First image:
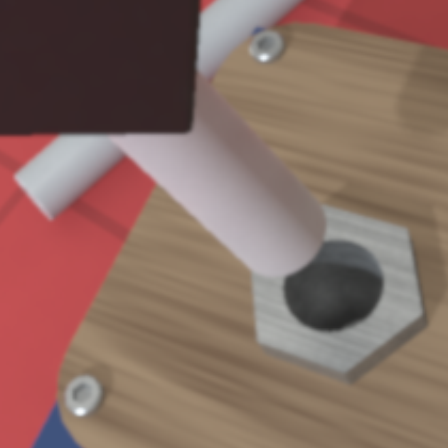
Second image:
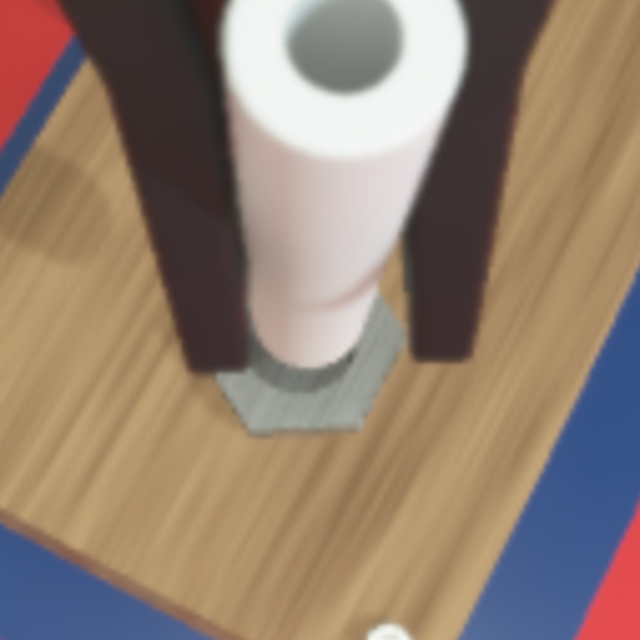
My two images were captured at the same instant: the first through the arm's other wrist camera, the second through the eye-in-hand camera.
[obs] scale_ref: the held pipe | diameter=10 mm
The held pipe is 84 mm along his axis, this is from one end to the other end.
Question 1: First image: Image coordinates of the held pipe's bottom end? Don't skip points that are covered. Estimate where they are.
[281, 231]

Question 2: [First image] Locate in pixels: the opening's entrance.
[332, 284]

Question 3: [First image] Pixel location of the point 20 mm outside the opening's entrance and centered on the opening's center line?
[285, 192]

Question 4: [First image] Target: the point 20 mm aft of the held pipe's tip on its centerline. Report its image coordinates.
[191, 141]

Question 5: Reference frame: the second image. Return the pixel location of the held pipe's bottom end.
[308, 312]

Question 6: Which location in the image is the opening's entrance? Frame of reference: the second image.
[300, 338]

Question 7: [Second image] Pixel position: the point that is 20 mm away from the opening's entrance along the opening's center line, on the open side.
[293, 273]

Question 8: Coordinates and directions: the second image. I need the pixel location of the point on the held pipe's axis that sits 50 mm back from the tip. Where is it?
[322, 200]

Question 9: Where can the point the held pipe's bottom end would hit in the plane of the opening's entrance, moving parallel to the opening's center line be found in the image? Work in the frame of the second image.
[312, 357]

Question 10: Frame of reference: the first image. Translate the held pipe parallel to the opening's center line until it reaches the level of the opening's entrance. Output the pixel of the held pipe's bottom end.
[316, 296]

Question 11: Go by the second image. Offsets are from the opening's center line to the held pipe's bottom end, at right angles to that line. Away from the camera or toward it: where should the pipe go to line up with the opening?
Away from it

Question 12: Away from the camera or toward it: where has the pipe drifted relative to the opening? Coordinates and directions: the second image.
Toward it

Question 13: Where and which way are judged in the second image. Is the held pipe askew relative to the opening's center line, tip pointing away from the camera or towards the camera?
away

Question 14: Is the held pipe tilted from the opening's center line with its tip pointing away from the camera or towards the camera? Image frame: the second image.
away

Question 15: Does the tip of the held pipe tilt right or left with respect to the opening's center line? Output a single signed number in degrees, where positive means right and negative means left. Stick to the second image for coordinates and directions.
-2

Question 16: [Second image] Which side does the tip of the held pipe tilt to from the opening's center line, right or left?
left

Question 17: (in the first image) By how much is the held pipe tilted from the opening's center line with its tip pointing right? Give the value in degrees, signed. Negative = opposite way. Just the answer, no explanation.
10

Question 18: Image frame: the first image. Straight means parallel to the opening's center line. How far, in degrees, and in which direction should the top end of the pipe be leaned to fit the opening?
10° to the right
